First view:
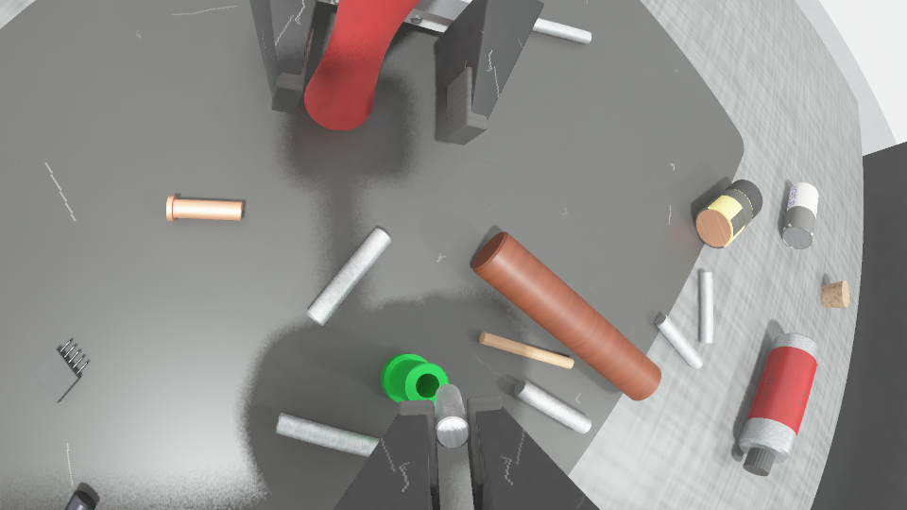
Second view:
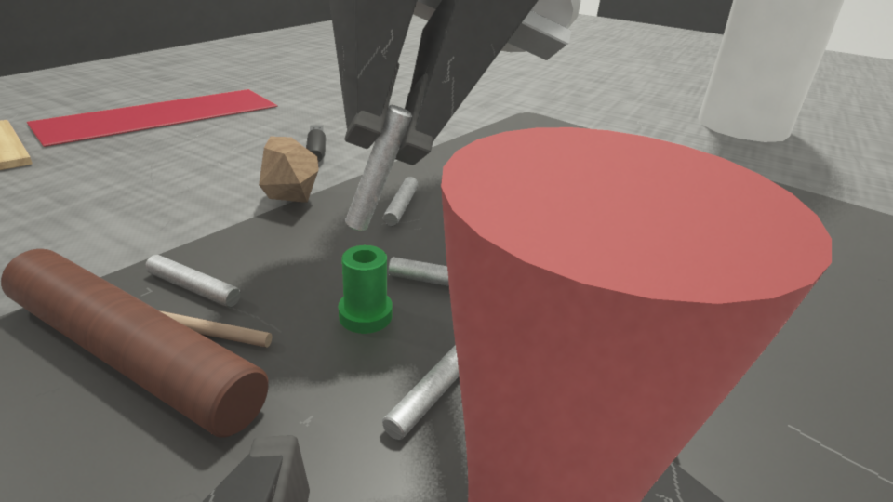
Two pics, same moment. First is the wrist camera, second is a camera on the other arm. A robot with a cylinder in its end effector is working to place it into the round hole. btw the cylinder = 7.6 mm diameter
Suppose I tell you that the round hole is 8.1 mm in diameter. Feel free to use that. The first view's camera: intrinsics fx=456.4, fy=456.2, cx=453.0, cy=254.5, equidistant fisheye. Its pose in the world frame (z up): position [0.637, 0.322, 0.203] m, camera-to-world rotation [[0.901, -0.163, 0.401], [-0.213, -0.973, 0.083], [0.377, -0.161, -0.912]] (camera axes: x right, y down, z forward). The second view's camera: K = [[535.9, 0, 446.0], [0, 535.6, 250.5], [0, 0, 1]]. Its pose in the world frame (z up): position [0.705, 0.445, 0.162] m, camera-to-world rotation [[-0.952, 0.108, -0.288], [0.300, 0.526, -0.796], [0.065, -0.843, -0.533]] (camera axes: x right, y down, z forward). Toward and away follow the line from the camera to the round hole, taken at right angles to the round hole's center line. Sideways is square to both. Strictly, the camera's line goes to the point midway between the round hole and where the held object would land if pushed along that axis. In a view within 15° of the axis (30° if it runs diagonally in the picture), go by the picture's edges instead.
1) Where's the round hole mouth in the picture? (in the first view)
(427,385)
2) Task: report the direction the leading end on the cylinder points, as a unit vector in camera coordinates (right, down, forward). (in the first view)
[-0.04, 0.10, 0.99]
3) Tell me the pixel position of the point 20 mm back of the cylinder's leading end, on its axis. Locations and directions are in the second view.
(376,171)
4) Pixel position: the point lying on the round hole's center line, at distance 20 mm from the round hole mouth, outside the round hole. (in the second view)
(363,203)
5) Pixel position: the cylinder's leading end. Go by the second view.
(355,225)
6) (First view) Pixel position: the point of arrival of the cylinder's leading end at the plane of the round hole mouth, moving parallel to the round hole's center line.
(435,391)
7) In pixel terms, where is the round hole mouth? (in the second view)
(364,256)
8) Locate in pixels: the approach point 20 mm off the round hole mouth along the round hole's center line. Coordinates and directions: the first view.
(450,393)
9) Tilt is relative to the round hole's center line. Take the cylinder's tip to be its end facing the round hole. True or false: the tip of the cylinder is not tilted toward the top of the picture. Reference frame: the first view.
False
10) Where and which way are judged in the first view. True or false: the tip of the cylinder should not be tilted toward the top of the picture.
True
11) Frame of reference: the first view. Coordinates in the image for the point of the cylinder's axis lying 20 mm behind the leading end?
(449,411)
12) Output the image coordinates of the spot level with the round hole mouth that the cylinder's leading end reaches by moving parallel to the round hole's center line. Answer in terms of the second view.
(356,252)
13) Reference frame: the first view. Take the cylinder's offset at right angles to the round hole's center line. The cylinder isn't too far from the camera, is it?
Yes, it is.
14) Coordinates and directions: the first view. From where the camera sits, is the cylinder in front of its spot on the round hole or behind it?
behind
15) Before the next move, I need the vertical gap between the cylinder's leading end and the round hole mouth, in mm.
11
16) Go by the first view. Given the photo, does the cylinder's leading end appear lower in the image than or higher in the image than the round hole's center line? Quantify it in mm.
1 mm lower
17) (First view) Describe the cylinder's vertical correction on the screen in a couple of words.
Move it up
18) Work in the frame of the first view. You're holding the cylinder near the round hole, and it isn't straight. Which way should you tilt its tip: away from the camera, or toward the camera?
toward
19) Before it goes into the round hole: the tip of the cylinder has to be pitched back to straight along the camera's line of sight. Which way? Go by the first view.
Toward the lens
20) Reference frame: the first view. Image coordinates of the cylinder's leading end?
(447,395)
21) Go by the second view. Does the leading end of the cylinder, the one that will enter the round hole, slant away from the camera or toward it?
toward
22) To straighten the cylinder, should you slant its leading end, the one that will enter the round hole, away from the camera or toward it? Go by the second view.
away
